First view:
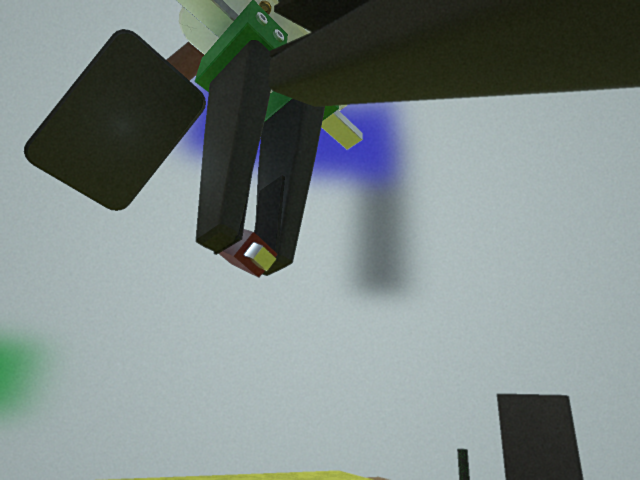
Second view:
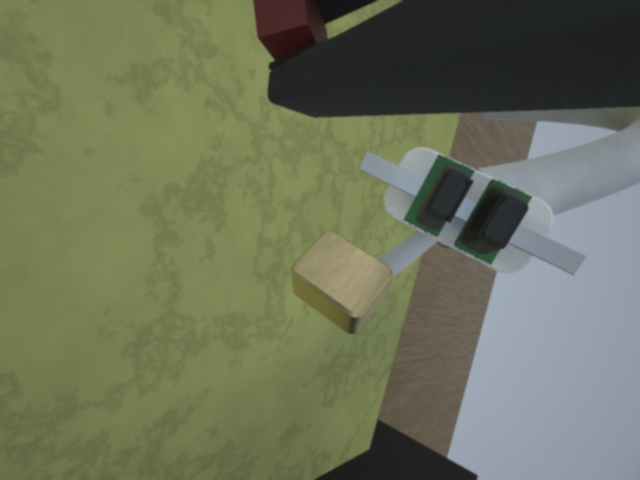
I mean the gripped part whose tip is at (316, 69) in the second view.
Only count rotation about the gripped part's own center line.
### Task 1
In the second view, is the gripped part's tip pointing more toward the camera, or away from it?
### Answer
away
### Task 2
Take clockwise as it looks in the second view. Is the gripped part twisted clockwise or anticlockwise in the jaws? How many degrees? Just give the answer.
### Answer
anticlockwise, 13°
